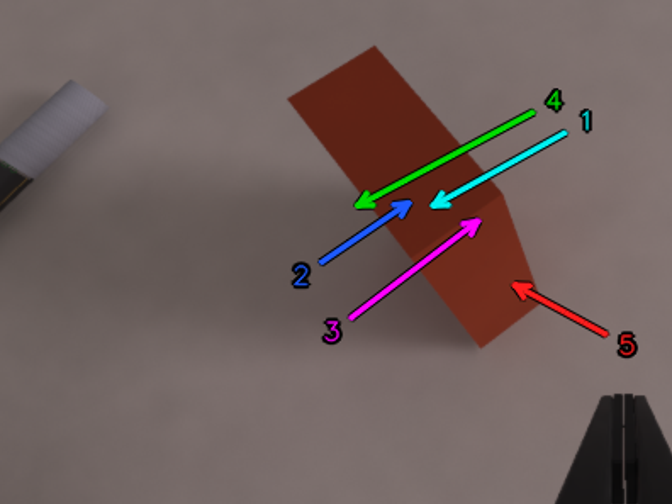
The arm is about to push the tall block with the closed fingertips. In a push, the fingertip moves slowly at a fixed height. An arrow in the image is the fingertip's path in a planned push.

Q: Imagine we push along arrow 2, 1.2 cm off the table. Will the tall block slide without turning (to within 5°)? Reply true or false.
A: false
